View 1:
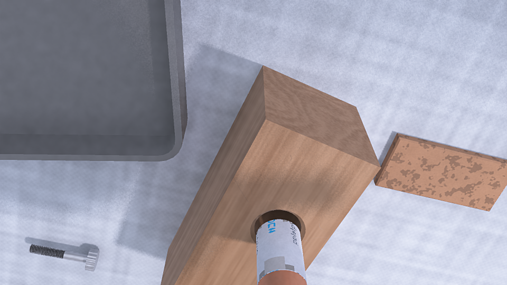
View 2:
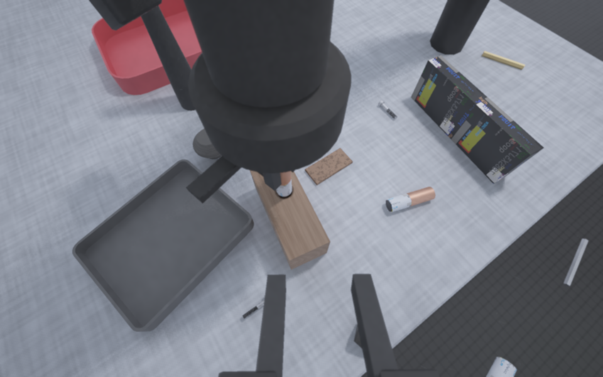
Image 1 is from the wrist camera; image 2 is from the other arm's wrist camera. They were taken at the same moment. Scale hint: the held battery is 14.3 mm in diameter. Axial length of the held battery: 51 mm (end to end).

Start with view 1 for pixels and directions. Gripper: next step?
It's lined up and straight, so guide it straight in.
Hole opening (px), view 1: [277, 231]
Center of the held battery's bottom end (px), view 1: [278, 235]
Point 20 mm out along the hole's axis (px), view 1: [281, 276]
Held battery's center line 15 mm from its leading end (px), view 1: [280, 269]
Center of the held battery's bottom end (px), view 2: [284, 189]
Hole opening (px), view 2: [284, 190]
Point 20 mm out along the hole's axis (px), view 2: [282, 180]
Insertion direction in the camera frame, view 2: [0.00, 0.45, 0.89]
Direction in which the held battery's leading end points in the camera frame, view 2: [0.00, 0.45, 0.89]
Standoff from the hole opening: 2.2 mm
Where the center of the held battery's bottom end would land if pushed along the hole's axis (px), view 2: [284, 190]
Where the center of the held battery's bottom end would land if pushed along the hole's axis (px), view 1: [277, 231]
